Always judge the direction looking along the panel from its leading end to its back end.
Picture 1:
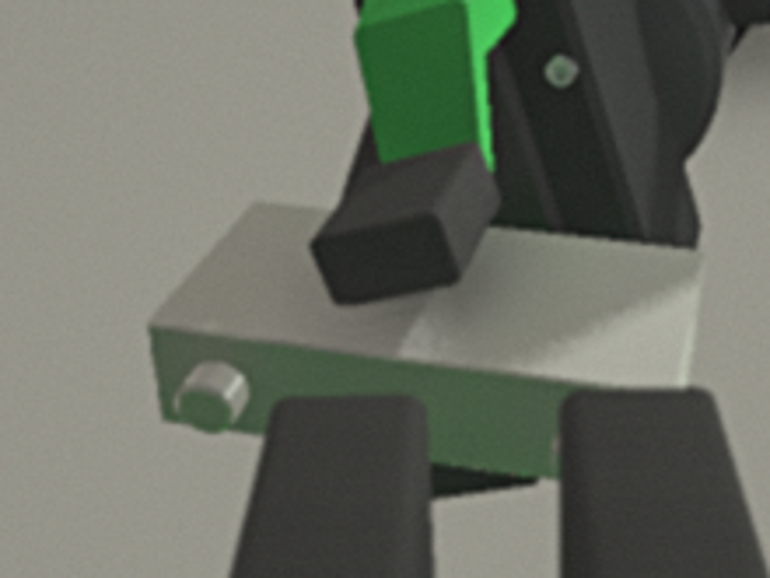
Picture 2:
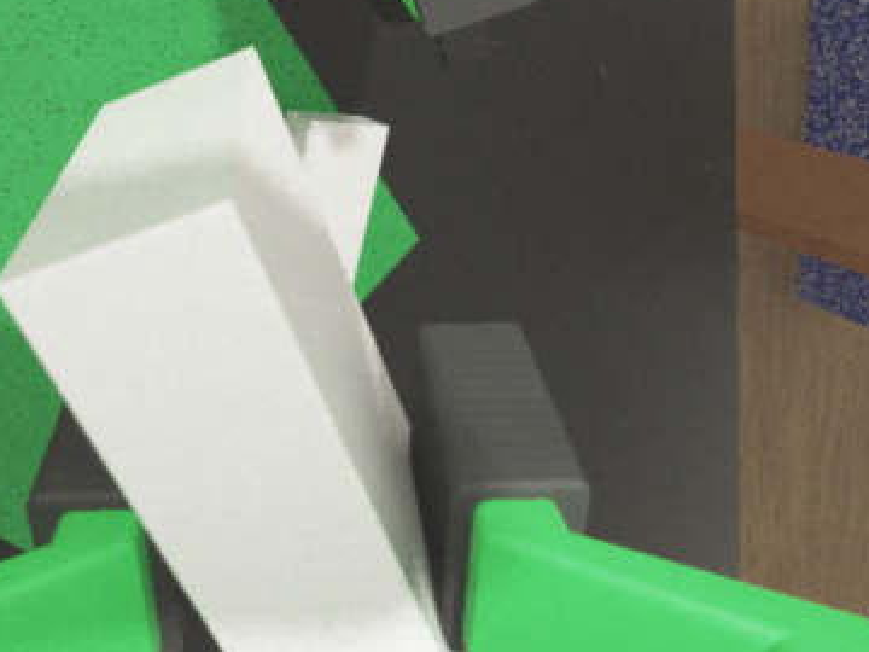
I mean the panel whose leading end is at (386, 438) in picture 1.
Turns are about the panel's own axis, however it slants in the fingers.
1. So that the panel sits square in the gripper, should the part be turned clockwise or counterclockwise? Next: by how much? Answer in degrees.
Counterclockwise, 20°
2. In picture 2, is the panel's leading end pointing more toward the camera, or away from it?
Away
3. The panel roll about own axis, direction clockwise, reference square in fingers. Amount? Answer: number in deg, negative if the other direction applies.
20
